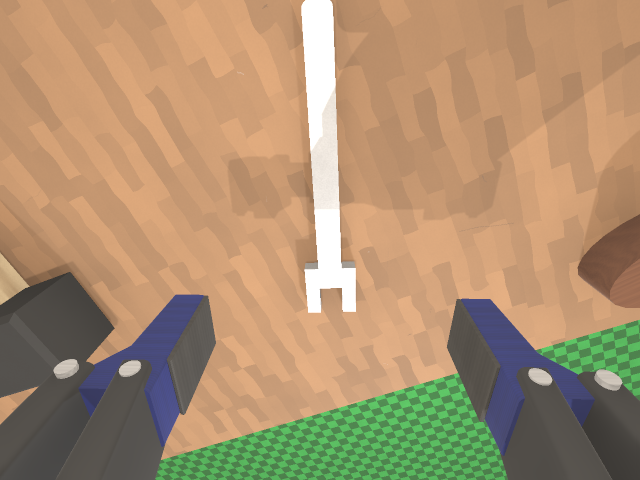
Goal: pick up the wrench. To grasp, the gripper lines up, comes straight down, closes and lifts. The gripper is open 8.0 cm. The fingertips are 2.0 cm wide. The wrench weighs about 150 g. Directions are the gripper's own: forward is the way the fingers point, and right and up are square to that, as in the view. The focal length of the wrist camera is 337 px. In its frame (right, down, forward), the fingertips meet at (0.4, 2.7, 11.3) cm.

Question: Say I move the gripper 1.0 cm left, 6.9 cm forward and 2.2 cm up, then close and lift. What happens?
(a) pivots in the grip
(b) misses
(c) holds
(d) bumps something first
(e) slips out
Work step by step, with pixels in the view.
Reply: Open fingertips: (230, 194) and (392, 195)
Their height above the table: 1.8 cm
Way in: clear.
Between the pads: nothing. They close 1.0 cm short of it.
Answer: b

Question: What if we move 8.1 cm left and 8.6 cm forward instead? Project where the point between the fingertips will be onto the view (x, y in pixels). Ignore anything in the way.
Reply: (189, 222)

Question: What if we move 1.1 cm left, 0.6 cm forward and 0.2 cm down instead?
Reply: (300, 315)

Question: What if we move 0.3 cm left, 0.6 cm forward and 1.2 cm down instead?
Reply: (321, 337)

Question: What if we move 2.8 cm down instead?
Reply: (329, 381)
